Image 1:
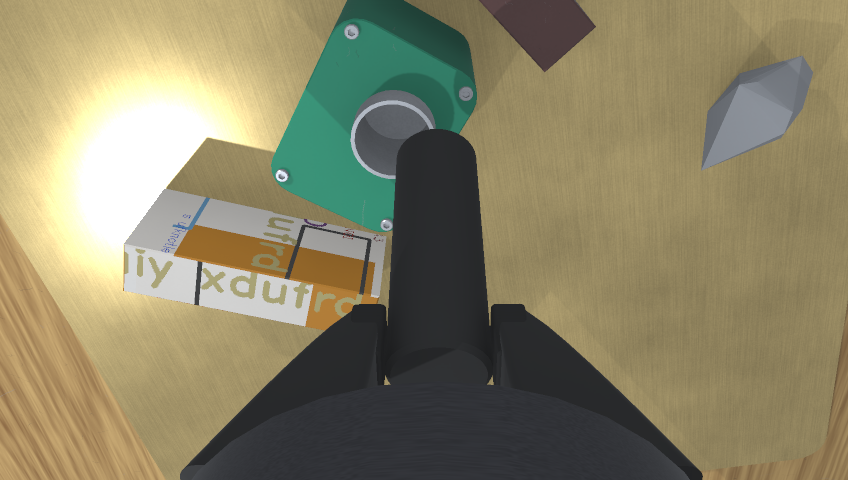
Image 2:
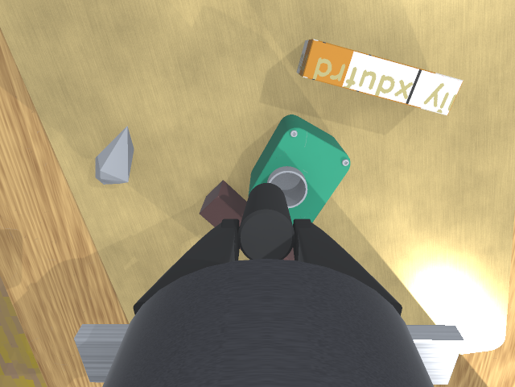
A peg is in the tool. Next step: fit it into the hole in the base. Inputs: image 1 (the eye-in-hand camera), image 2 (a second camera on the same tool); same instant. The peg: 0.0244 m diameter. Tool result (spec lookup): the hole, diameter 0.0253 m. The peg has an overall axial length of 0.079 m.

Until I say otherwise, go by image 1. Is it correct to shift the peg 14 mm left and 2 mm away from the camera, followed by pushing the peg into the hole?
Not yet. Tilt the peg's tail end 13° towards the camera, pivoting on its tip. Then make that move, and push it straight in.
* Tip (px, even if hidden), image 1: x=436, y=159
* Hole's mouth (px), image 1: x=393, y=141
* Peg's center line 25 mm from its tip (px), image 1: x=437, y=214
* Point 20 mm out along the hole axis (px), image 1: x=389, y=167
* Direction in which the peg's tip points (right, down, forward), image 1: [0.01, -0.71, 0.71]
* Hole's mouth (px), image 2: x=287, y=189
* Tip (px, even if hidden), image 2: x=266, y=201
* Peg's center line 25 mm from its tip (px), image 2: x=266, y=209
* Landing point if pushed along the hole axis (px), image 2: x=266, y=191
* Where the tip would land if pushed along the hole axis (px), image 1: x=436, y=137
